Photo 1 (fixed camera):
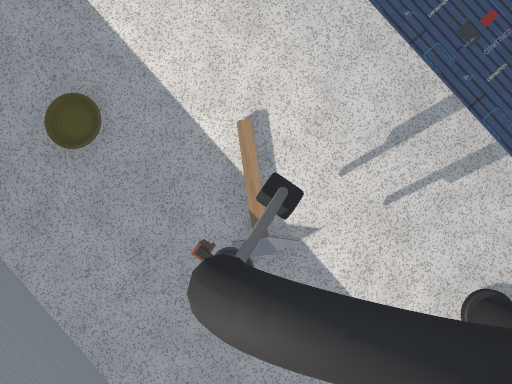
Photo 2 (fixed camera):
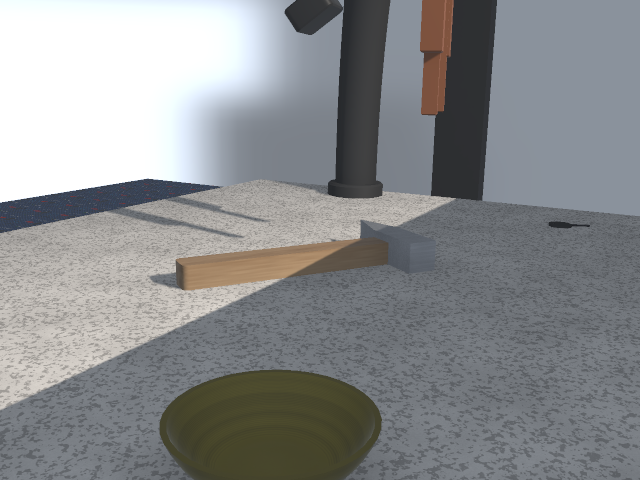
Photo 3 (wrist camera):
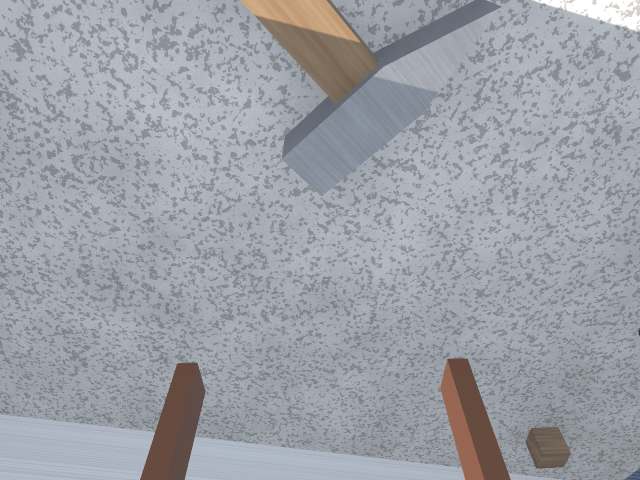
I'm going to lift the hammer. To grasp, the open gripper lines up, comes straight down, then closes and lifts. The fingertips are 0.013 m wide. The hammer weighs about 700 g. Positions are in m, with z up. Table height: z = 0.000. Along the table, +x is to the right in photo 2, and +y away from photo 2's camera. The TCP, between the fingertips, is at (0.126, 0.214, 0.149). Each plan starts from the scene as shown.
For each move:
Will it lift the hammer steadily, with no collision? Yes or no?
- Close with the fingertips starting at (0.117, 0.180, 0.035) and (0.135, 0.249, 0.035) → No
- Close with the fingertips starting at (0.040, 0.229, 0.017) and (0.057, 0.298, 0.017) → No
